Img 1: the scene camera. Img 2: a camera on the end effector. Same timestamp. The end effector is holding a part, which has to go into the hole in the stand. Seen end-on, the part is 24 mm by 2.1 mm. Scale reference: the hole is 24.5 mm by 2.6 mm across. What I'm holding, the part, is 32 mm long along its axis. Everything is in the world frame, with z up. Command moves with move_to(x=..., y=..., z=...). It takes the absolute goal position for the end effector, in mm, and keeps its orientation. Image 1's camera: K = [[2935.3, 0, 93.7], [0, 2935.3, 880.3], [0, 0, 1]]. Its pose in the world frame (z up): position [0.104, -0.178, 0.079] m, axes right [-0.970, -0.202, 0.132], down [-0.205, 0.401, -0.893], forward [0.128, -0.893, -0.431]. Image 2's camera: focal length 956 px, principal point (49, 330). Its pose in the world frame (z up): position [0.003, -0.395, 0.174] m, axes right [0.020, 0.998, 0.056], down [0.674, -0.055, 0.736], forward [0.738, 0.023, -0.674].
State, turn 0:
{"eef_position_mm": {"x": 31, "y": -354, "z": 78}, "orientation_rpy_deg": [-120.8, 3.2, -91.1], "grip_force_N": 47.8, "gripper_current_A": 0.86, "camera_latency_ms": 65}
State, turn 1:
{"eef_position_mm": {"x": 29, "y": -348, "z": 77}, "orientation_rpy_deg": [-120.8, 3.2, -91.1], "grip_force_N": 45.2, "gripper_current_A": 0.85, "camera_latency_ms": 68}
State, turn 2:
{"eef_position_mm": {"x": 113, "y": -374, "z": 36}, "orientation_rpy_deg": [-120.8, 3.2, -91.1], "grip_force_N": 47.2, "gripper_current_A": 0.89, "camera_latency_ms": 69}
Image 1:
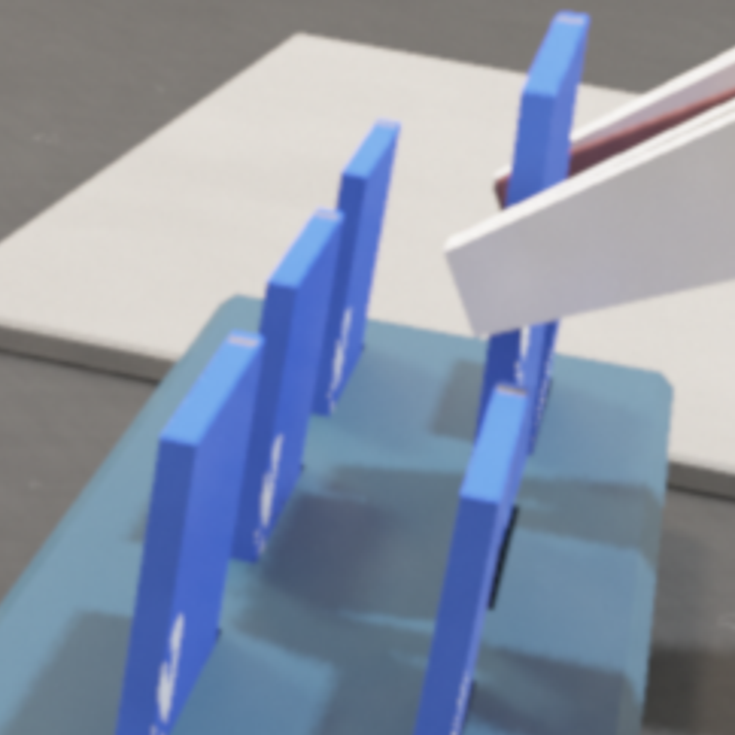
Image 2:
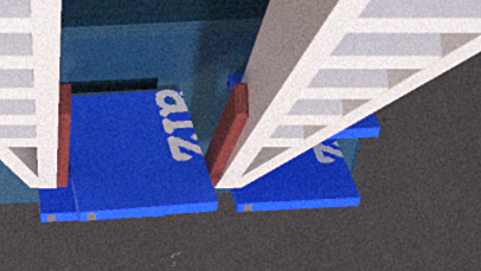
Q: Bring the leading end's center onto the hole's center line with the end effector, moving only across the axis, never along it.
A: move_to(x=113, y=-378, z=36)
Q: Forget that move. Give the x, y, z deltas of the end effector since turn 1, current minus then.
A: {"x": 84, "y": -26, "z": -41}
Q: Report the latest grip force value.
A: 47.2 N
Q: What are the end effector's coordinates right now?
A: {"x": 113, "y": -374, "z": 36}
